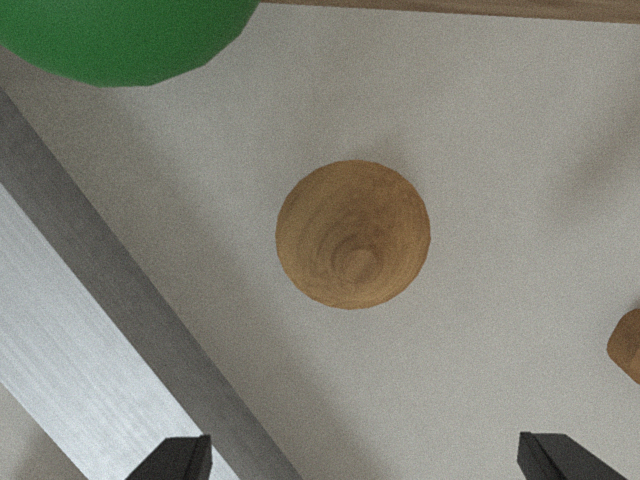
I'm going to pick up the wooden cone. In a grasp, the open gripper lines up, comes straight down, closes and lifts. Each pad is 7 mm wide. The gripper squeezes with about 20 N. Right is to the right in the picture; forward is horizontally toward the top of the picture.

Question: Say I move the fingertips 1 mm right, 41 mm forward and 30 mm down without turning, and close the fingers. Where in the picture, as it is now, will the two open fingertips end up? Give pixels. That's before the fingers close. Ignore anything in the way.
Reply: (231, 216) and (496, 214)

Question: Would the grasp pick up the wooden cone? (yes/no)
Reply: no

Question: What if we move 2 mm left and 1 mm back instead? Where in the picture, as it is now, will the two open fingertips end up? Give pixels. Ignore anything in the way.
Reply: (203, 451) and (507, 448)
